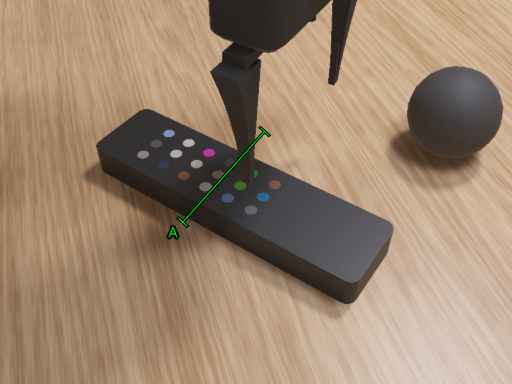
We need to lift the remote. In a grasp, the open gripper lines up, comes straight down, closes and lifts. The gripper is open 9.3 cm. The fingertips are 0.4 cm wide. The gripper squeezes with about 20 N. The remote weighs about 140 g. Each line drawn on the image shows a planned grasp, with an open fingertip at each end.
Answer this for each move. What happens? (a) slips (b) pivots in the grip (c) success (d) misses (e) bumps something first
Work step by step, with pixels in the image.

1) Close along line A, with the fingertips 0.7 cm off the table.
Open fingertips: (182, 222) and (264, 131)
Way in: clear.
The fingers overlap it by 1.2 cm from their tips.
Width at the pads: 4.9 cm
Once gripped, the pads press on it about 10° from head-on.
Weight: about 140 g
Center of mass: (235, 194), 1.5 cm horizontally from the middle of where it's gripped
The pads can hold that.
Answer: c
